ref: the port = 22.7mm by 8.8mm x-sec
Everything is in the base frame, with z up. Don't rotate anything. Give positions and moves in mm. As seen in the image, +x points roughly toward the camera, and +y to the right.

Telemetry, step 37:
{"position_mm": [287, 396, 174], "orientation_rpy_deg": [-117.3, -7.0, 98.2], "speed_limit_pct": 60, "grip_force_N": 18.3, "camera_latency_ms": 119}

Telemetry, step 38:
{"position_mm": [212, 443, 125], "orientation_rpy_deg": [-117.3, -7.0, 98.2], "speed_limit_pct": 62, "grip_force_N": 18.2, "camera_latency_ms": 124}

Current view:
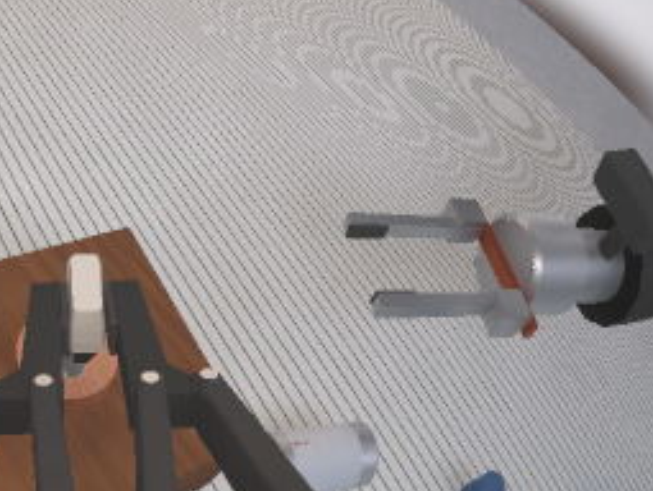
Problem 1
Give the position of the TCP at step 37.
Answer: [287, 396, 174]
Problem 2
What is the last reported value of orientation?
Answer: [-117.3, -7.0, 98.2]
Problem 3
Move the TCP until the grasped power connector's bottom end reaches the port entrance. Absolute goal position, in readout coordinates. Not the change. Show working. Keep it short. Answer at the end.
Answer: Now at [212, 443, 125]
Move by [-7, -4, -26]
x: 212 - 7 = 205
y: 443 - 4 = 439
z: 125 - 26 = 99
Answer: [205, 439, 99]
